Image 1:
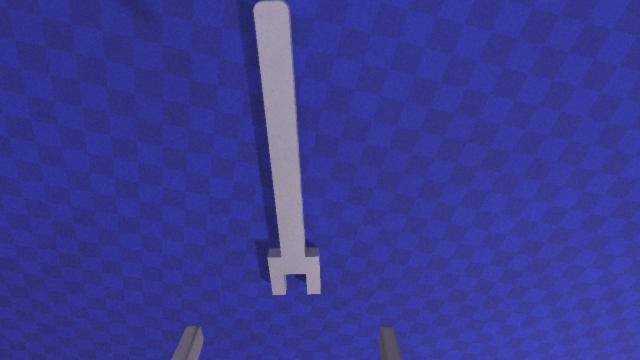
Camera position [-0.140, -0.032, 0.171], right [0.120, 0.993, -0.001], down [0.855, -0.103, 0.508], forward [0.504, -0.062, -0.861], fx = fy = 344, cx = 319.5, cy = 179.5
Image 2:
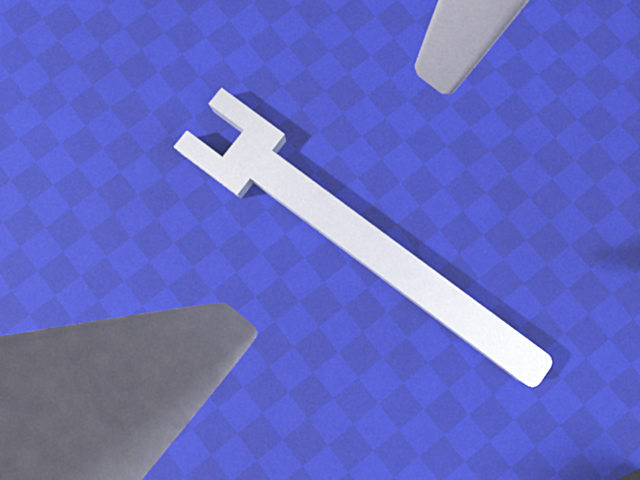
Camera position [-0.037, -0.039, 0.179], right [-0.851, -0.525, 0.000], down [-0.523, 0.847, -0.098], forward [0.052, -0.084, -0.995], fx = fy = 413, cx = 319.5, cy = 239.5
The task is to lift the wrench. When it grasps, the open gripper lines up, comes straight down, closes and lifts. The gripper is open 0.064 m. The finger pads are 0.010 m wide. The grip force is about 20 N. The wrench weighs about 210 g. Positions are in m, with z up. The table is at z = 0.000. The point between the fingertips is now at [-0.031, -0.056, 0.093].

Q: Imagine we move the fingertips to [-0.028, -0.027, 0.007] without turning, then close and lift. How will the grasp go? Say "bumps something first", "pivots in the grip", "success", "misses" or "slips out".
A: bumps something first

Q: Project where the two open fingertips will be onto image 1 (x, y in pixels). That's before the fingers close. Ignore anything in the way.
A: [296, 199] and [407, 199]

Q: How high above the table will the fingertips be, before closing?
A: 0.007 m

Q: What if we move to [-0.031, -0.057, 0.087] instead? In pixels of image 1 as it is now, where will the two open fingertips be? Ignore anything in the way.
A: [204, 319] and [375, 320]

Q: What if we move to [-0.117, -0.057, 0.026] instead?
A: [186, 50] and [345, 51]

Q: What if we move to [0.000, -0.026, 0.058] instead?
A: [300, 305] and [432, 306]

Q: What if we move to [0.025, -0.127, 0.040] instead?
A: [138, 322] and [247, 323]
